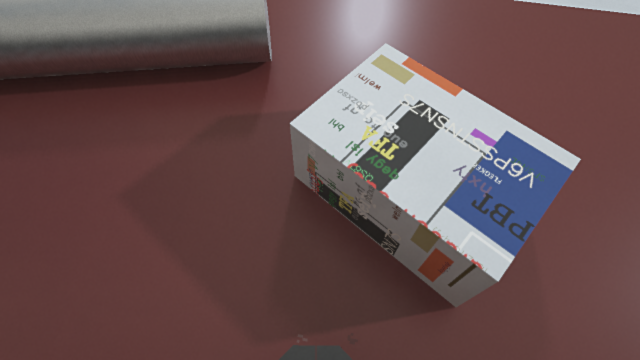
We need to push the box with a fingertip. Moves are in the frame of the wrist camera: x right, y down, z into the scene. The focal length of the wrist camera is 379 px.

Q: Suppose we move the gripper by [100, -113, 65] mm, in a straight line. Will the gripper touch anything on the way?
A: Yes.
